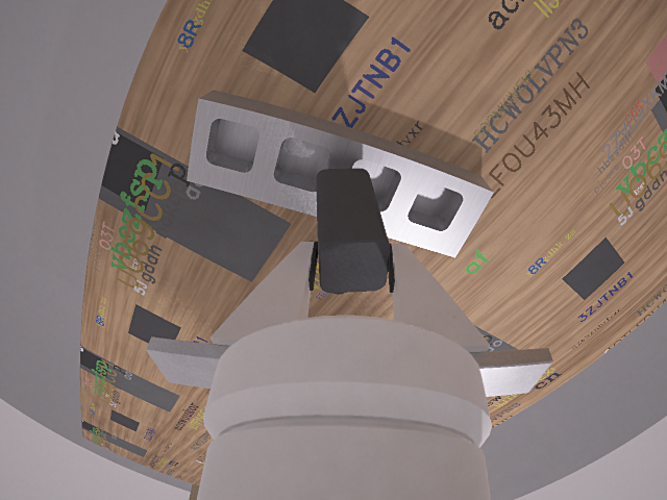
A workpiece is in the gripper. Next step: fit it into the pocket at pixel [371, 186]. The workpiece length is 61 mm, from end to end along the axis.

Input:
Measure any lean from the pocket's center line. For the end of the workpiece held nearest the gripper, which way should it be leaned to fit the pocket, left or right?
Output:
left

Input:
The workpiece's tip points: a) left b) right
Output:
a

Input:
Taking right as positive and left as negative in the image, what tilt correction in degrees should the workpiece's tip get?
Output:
5°

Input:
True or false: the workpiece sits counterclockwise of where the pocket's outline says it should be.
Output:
True.

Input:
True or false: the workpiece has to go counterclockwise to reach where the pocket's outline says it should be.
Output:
False.

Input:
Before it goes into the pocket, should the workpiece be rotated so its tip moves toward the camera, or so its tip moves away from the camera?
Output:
It should be rotated so its tip moves away from the camera.

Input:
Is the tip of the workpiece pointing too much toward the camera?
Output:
Yes

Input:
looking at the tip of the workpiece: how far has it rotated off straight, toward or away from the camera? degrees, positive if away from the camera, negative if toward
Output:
-5°

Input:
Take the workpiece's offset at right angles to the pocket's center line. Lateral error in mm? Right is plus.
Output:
-16.2 mm

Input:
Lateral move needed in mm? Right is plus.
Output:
16.2 mm

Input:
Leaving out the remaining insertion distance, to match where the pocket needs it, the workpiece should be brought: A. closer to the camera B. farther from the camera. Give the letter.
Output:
B

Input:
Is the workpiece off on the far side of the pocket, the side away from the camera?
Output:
No

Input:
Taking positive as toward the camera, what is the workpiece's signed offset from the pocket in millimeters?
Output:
+4.7 mm
